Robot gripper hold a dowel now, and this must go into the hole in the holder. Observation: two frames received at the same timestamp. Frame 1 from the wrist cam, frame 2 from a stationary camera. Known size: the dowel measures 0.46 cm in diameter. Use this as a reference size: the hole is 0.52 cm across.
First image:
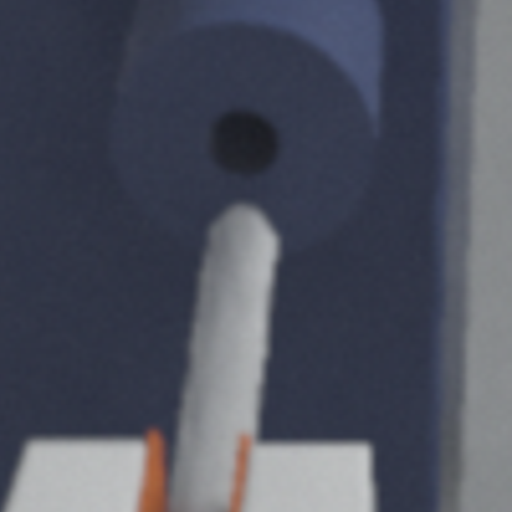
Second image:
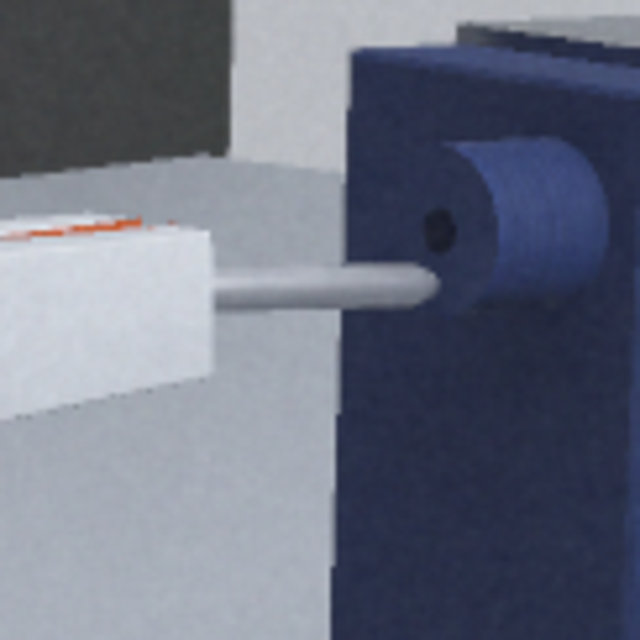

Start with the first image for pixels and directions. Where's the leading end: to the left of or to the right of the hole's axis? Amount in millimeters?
0.8 mm right

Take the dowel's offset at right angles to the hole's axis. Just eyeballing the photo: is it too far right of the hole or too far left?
It's too far right.

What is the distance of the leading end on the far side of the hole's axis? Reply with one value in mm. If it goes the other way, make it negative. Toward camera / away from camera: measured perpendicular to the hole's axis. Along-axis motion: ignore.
5.7

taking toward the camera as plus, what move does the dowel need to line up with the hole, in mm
+5.7 mm

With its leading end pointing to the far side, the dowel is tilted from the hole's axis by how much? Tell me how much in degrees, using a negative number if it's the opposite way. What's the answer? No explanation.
3

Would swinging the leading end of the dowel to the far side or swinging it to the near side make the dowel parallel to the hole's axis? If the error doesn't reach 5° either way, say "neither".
neither

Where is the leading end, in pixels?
(243, 224)

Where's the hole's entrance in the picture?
(243, 143)

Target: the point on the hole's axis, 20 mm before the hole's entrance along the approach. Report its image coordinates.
(222, 297)

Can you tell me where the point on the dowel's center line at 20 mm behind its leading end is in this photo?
(225, 370)

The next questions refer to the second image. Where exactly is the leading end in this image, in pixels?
(428, 284)

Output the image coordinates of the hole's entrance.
(439, 230)

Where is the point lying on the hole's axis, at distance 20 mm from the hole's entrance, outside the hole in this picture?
(299, 242)

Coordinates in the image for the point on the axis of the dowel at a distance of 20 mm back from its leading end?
(290, 288)

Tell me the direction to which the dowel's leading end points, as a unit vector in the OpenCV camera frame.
[0.66, -0.03, 0.75]

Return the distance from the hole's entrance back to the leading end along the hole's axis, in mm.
1.2

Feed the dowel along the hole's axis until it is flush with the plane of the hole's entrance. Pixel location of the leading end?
(436, 283)

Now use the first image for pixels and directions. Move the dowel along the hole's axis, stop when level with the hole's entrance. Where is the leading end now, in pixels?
(244, 215)

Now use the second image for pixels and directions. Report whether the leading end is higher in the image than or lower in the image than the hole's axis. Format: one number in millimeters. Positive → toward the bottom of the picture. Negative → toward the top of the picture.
5.7

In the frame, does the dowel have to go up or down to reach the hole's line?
It has to go up in the frame.
